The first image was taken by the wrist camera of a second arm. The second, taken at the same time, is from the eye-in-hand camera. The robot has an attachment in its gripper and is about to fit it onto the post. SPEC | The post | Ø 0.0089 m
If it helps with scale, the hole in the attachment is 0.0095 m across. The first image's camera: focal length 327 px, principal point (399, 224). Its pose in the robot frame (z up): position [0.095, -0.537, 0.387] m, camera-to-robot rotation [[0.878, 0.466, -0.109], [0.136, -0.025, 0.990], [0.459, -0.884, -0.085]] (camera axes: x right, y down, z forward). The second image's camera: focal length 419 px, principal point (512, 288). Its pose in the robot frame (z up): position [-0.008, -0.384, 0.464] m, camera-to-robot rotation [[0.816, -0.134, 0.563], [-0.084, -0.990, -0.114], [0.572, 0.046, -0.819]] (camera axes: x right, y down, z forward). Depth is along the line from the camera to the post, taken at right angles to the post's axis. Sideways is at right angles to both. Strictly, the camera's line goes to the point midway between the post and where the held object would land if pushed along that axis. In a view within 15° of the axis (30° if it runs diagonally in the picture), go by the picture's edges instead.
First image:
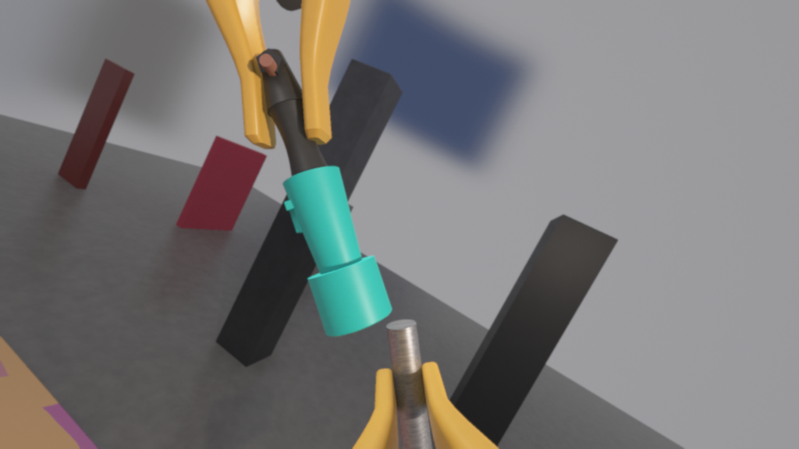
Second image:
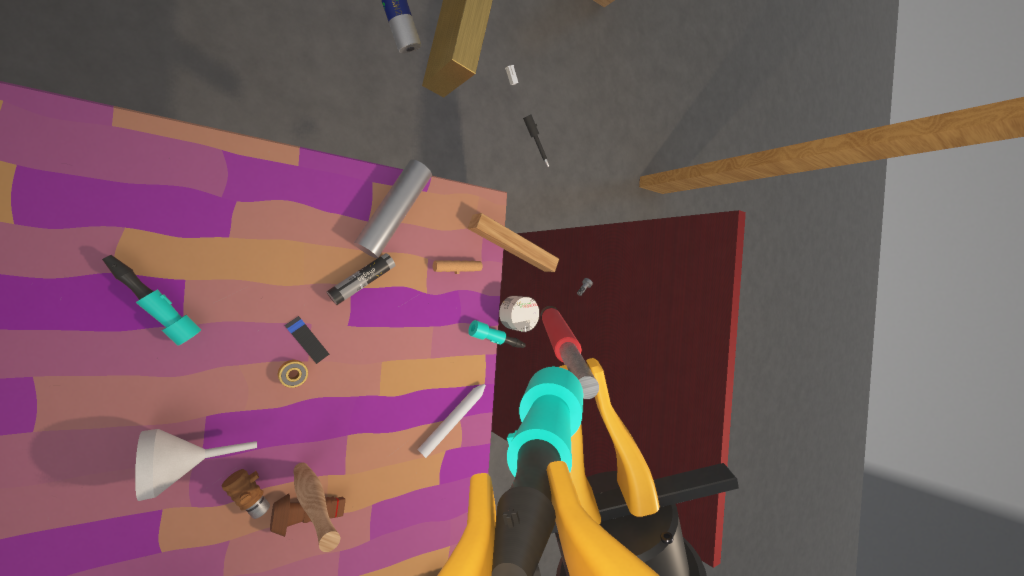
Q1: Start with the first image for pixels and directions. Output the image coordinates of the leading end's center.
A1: (359, 321)
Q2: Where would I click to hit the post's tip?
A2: (401, 324)
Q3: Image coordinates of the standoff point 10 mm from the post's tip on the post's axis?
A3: (396, 291)
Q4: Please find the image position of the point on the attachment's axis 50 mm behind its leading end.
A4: (307, 164)
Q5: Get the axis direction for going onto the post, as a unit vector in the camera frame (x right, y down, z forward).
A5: [0.13, 0.99, 0.01]
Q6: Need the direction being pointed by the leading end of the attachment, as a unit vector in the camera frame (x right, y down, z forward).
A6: [0.32, 0.95, -0.01]
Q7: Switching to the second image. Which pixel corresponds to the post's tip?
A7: (587, 387)
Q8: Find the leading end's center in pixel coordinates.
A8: (555, 393)
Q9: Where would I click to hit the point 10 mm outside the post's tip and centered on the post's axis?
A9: (592, 397)
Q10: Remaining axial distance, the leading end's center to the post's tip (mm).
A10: 2.1 mm
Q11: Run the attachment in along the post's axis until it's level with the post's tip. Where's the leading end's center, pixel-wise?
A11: (554, 391)
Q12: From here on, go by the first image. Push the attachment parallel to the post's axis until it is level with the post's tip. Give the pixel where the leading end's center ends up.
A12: (360, 328)
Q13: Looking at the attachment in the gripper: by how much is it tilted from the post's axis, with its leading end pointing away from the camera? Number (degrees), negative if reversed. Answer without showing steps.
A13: -2
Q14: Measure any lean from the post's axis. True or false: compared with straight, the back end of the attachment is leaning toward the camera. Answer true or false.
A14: false
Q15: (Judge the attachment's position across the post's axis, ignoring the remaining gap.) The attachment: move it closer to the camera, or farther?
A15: Closer
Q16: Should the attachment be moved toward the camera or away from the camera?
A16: toward the camera
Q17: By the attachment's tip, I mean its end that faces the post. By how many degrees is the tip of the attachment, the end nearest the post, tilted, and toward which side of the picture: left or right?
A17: 11° to the right
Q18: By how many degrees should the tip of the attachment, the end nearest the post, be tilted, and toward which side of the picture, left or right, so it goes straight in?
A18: 11° to the left
